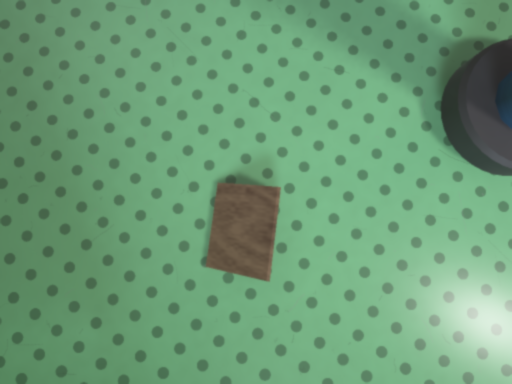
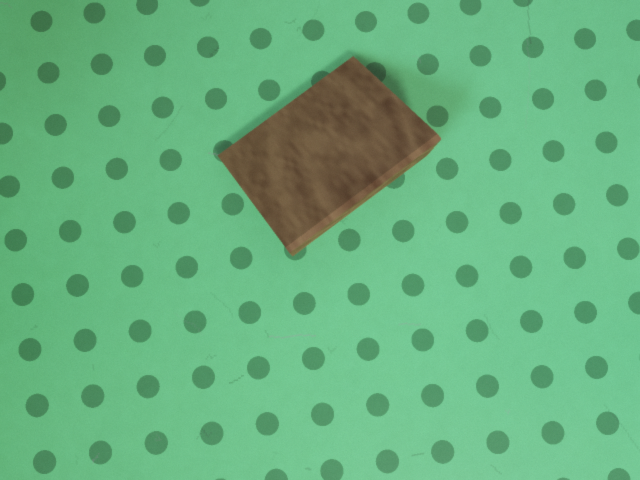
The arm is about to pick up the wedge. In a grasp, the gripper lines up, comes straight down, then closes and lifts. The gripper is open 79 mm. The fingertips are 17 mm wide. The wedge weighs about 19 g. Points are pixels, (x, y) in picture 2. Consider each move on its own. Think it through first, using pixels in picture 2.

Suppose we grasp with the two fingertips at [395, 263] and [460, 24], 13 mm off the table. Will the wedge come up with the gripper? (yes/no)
Way in: clear.
The fingers overlap it by 10 mm from their tips.
They meet a corner or a slope.
That's too steep for friction to hold.
Answer: no

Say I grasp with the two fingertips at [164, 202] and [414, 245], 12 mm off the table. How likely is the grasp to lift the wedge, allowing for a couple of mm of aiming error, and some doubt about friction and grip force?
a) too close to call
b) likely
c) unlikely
Way in: clear.
The fingers overlap it by 10 mm from their tips.
They meet a corner or a slope.
That's too steep for friction to hold.
Answer: c
